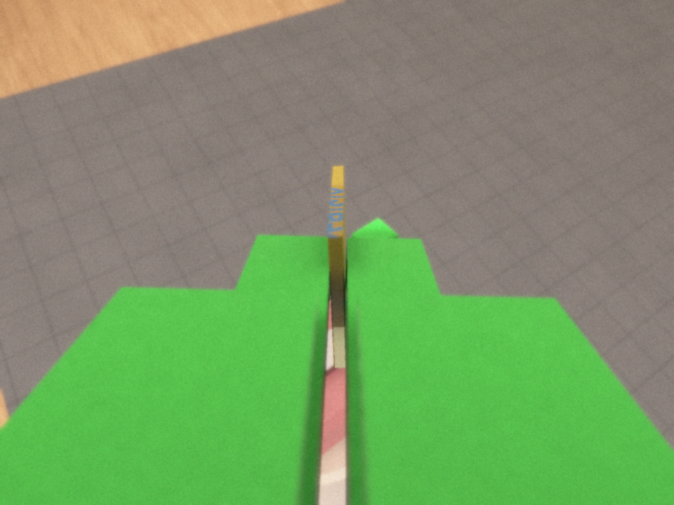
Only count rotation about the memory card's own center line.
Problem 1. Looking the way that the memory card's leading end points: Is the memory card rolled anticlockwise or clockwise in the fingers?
Anticlockwise
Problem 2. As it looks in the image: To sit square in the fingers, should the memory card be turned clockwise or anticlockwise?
Clockwise
